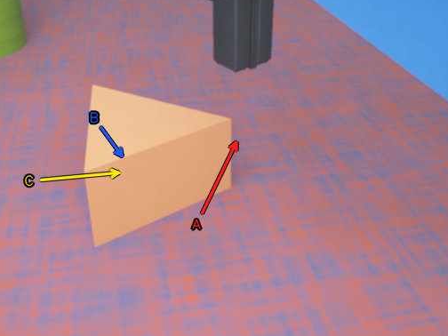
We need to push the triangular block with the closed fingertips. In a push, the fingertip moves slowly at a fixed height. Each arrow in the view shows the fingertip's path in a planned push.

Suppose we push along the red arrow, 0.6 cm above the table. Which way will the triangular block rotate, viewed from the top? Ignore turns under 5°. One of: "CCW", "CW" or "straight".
CCW
